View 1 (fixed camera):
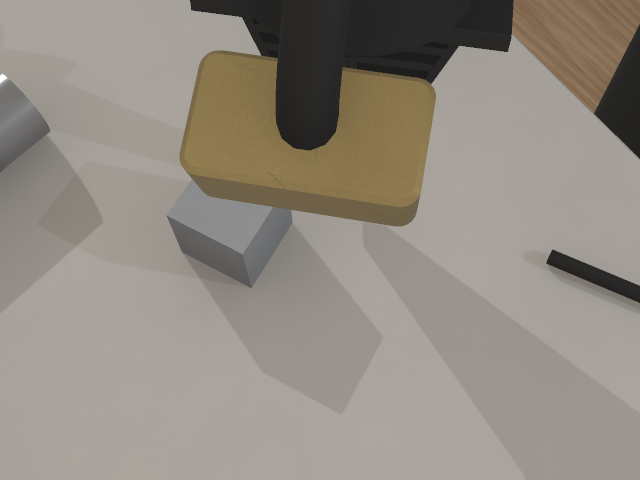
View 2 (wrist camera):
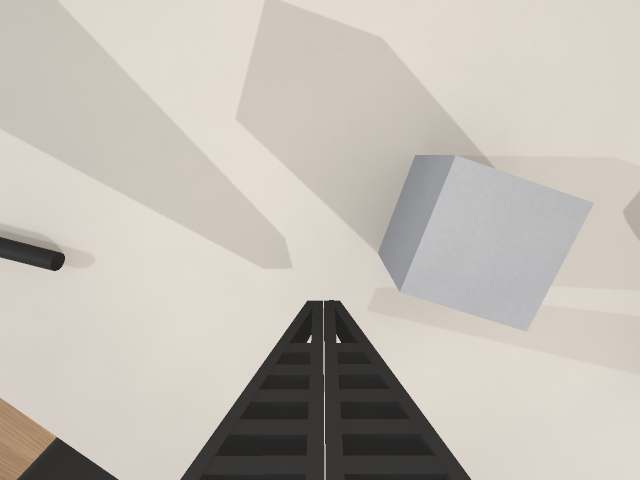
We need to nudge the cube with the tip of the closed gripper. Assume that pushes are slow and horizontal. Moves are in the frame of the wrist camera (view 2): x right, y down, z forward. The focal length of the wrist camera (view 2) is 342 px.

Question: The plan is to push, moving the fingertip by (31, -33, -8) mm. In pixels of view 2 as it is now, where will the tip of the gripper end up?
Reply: (444, 192)

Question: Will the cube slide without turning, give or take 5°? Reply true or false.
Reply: false

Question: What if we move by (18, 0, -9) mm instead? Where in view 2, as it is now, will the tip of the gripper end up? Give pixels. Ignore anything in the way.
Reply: (391, 319)
